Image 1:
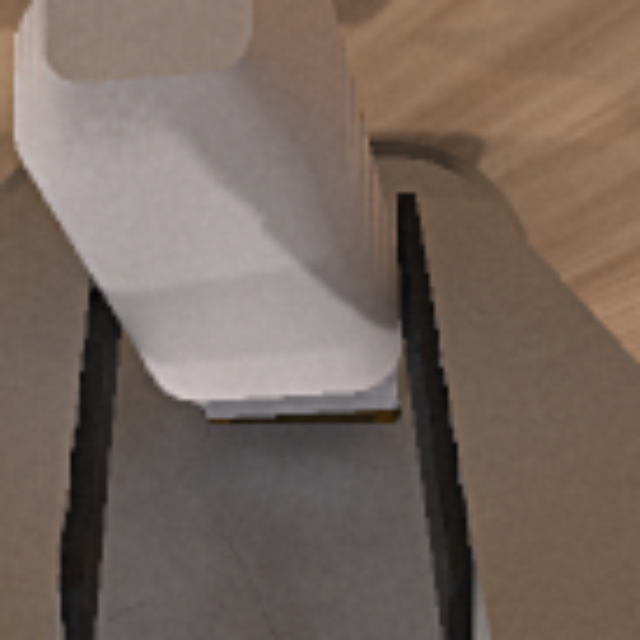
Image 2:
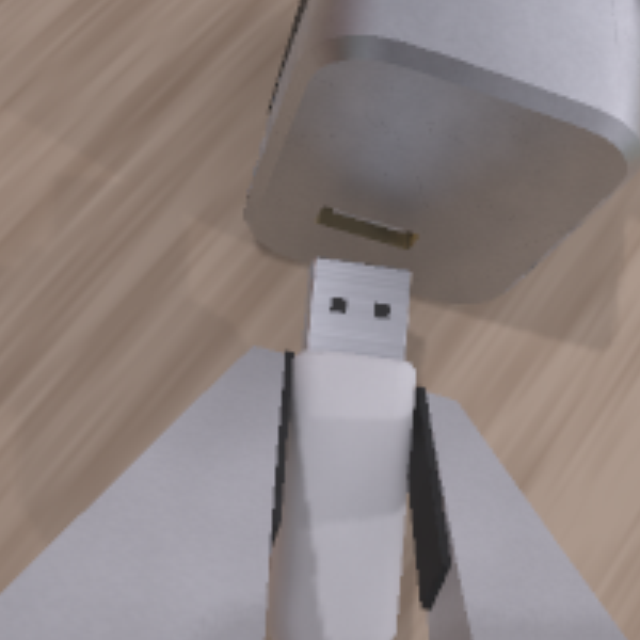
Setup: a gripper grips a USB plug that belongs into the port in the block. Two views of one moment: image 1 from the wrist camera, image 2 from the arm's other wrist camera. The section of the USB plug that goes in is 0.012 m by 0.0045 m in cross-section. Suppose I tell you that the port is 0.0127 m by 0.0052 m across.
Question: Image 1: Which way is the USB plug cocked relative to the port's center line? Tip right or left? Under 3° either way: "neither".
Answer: right

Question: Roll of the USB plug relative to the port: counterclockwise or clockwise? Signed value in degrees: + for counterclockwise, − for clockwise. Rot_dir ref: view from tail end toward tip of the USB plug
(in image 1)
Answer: +1.3

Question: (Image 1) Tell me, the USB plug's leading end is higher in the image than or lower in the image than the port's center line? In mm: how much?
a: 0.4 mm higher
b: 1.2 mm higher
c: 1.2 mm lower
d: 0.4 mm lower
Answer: c

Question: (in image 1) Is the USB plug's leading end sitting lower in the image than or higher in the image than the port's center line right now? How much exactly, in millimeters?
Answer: lower, 1.2 mm

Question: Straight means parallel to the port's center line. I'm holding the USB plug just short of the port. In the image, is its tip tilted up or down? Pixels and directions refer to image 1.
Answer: Down

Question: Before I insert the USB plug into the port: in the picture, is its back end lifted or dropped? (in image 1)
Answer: Lifted
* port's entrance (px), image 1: (302, 383)
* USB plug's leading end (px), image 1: (303, 379)
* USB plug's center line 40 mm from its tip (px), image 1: (187, 104)
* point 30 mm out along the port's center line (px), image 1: (308, 250)
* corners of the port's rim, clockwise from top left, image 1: (204, 344), (400, 344), (401, 423), (203, 423)
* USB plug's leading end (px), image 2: (360, 268)
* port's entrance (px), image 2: (366, 228)
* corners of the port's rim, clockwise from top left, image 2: (323, 205), (420, 234), (408, 250), (314, 222)
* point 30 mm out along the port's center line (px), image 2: (317, 456)
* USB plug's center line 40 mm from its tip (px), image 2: (332, 598)
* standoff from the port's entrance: 6.1 mm
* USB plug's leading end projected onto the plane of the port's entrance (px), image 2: (369, 224)
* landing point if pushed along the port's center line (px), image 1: (302, 401)
